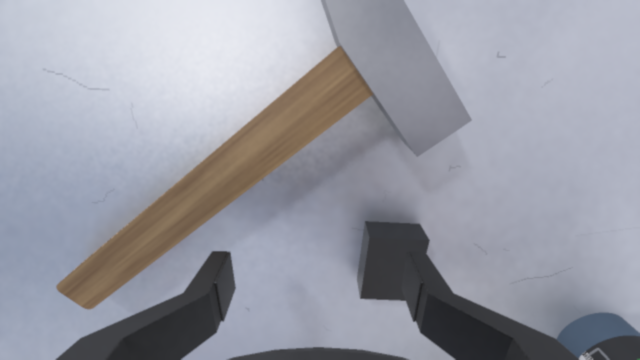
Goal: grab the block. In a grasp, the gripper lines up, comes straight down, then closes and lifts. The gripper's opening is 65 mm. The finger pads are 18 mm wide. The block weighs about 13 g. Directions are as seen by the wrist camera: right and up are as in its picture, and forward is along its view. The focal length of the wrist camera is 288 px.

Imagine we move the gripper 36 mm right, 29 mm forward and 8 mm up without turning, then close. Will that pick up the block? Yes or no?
Yes

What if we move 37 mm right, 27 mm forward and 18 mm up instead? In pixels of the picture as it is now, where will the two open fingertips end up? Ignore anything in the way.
(329, 214) and (465, 214)
